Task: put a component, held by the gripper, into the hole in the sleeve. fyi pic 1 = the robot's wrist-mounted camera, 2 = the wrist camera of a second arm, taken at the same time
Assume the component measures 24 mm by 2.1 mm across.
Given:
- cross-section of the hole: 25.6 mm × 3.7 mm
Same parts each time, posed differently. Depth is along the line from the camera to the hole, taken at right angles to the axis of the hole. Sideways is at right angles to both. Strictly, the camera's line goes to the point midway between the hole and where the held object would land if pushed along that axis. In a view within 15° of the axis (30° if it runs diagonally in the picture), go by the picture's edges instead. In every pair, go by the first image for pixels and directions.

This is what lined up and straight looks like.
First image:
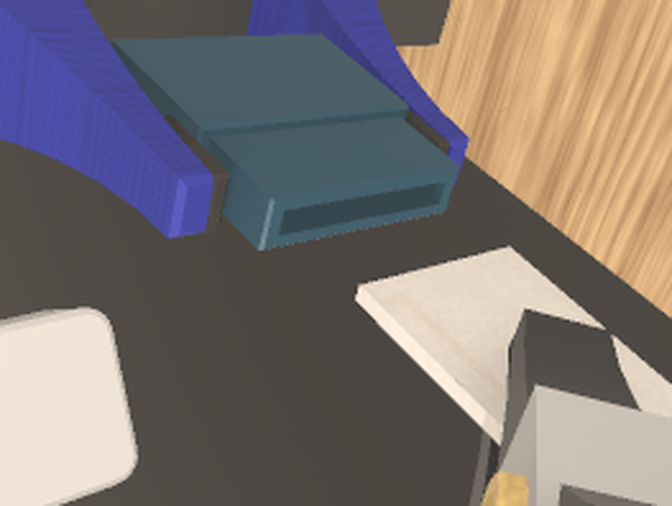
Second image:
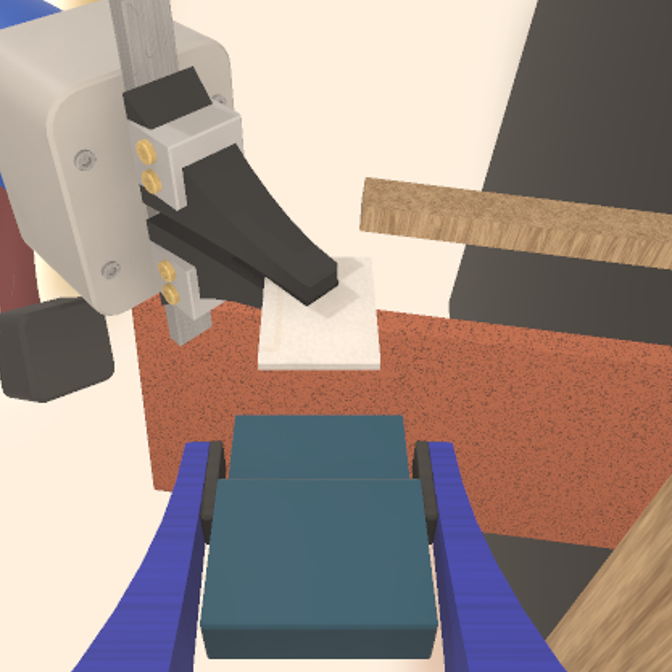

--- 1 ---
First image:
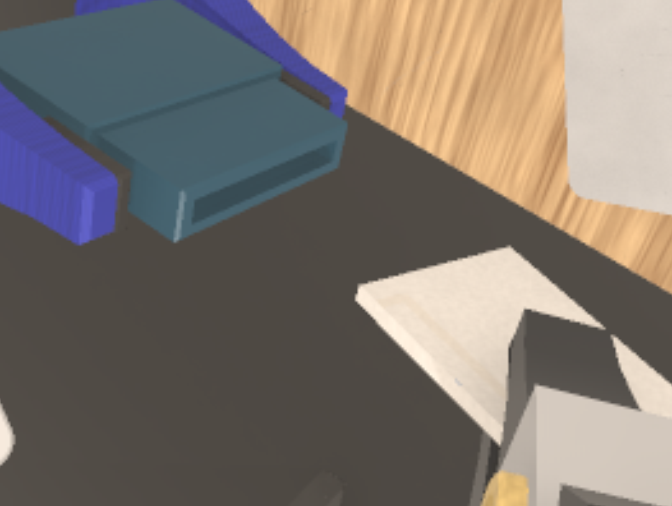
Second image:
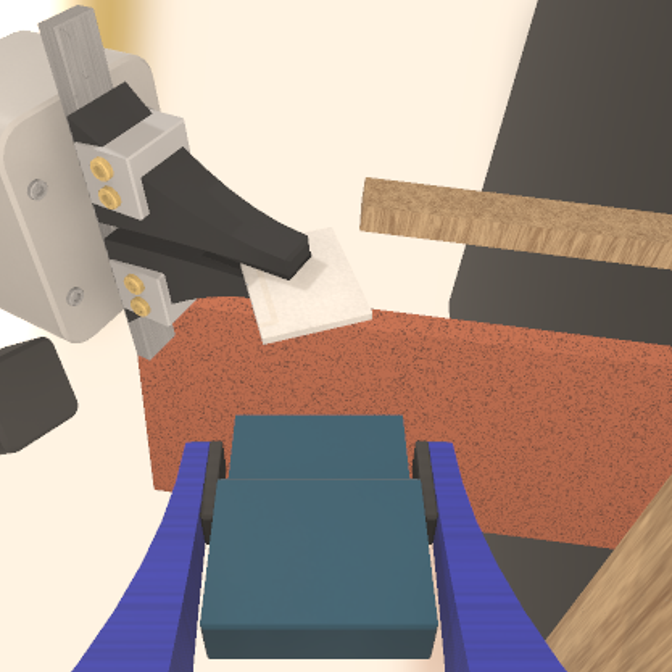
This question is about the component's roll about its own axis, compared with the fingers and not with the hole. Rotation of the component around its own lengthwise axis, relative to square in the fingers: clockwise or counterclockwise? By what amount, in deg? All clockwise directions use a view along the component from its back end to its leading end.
0°
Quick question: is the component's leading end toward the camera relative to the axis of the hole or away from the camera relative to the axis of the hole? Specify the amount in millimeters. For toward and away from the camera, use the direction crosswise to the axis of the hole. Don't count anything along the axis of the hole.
1.6 mm toward
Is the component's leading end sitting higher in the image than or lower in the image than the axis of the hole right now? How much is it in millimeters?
1.7 mm higher
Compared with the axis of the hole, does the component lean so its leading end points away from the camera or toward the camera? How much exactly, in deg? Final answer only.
13° away
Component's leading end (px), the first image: (436, 270)
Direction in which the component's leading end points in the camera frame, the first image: [-0.68, -0.55, 0.48]

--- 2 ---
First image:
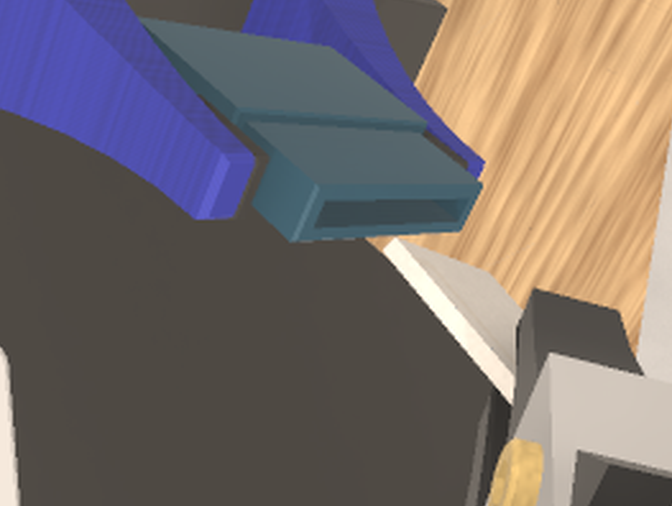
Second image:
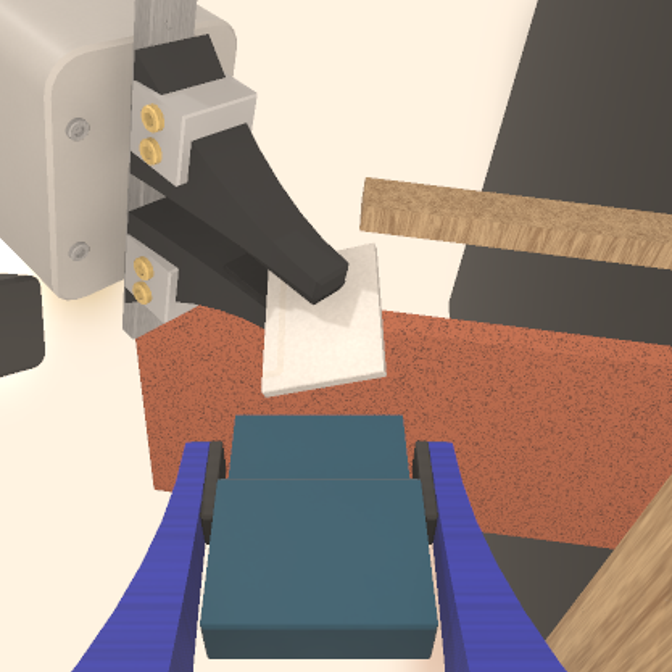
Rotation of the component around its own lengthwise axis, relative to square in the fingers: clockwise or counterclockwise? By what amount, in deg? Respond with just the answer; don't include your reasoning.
29° clockwise
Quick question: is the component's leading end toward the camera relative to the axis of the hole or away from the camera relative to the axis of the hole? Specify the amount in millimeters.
1.5 mm away
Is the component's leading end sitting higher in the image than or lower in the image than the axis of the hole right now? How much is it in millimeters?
1.2 mm lower
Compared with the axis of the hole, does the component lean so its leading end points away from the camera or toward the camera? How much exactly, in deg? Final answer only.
4° toward
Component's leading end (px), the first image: (439, 261)
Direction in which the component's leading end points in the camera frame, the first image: [-0.64, -0.67, 0.39]

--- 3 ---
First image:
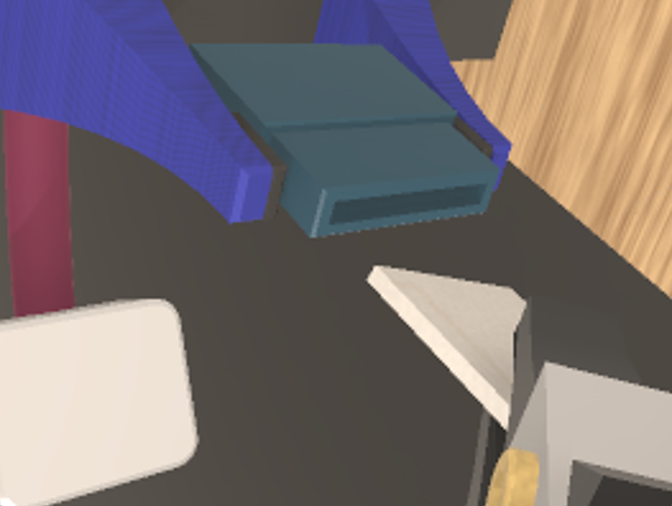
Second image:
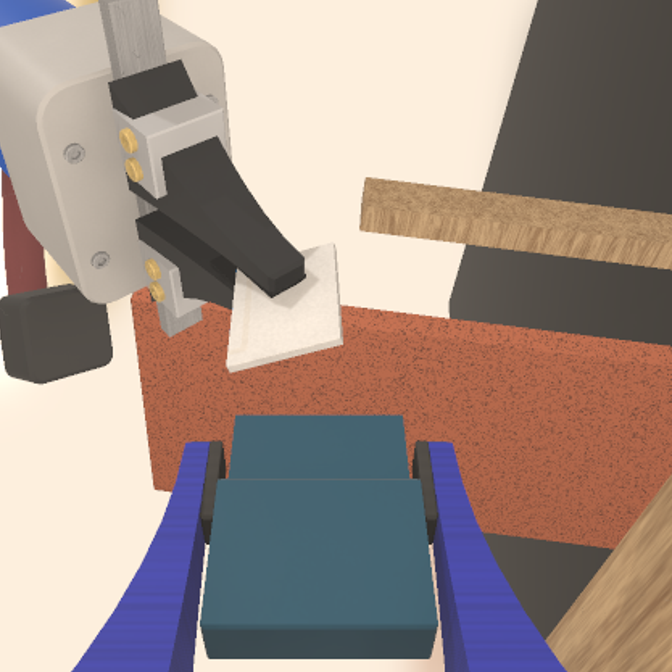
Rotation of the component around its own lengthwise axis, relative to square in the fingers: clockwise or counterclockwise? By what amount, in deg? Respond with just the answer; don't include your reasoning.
18° clockwise
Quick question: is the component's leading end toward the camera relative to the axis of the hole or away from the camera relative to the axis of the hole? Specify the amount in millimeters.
5.4 mm toward
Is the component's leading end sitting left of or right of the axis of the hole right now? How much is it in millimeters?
4.4 mm left
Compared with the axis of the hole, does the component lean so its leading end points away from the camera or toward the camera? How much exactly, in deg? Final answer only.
3° away
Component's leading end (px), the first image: (443, 283)
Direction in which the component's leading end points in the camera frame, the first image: [-0.63, -0.52, 0.58]
